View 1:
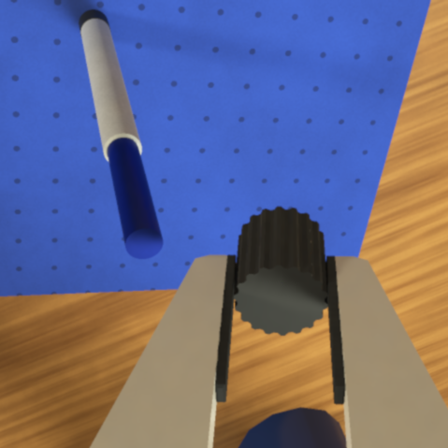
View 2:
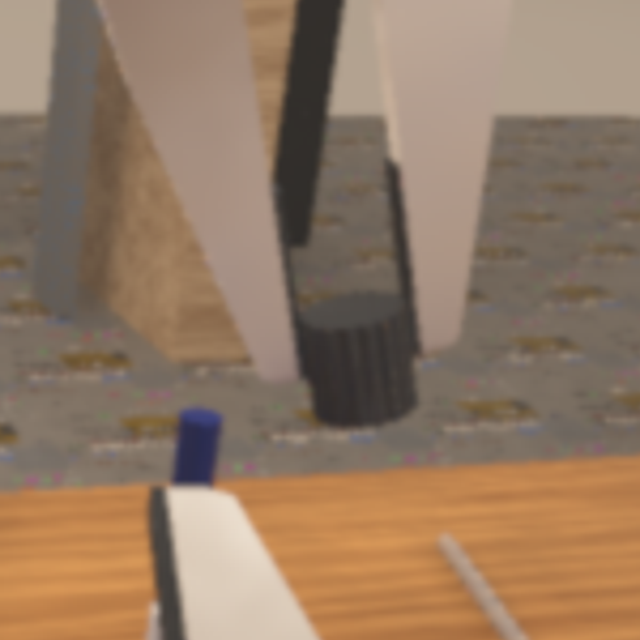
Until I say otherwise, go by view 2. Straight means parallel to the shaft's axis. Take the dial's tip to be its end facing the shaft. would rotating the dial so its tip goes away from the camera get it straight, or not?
no
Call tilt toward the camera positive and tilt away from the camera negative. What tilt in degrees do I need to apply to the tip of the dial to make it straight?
+4°
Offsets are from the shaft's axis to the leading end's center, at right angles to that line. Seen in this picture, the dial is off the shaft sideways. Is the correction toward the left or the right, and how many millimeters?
Toward the left, 28.7 mm
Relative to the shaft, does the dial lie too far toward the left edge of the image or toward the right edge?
It lies too far toward the right edge.
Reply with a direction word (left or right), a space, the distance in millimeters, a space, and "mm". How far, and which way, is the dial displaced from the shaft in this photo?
right 28.7 mm
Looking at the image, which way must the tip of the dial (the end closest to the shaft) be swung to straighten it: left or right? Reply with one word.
left
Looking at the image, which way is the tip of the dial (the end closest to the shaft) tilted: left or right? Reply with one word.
right
